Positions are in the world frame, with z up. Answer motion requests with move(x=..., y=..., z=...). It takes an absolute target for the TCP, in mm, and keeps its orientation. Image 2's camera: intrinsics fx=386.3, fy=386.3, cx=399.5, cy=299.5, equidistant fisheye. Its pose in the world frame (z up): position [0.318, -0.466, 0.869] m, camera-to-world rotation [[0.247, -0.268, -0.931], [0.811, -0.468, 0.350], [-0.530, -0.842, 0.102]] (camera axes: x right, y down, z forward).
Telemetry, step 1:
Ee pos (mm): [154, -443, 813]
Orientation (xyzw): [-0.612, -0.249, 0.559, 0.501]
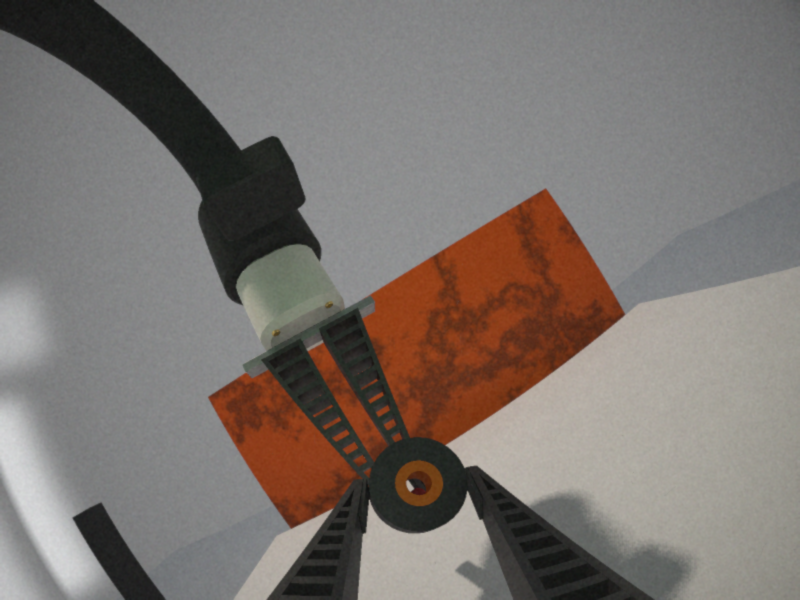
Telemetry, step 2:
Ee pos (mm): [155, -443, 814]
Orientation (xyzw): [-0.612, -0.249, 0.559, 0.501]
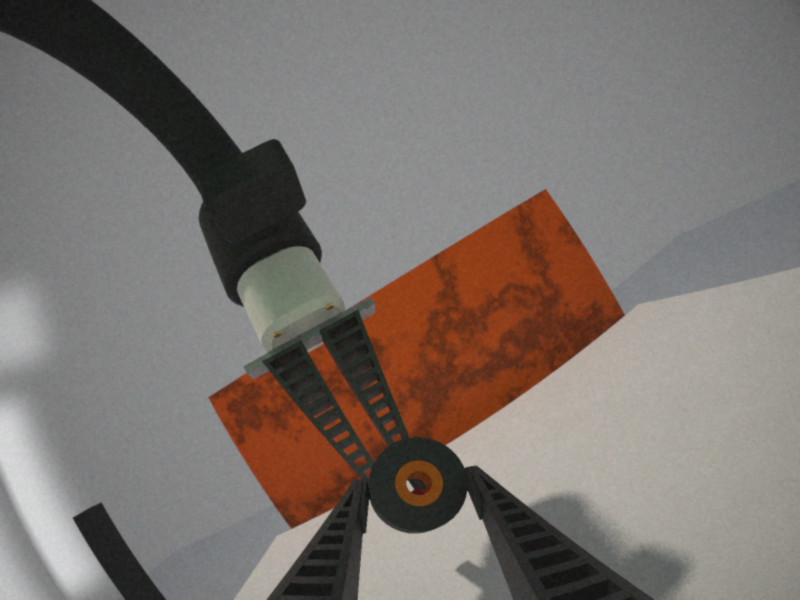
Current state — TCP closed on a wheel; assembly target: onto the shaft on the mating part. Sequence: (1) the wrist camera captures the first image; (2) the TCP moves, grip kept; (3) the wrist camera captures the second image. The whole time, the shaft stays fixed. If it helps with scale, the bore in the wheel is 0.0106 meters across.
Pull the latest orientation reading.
[-0.612, -0.249, 0.559, 0.501]
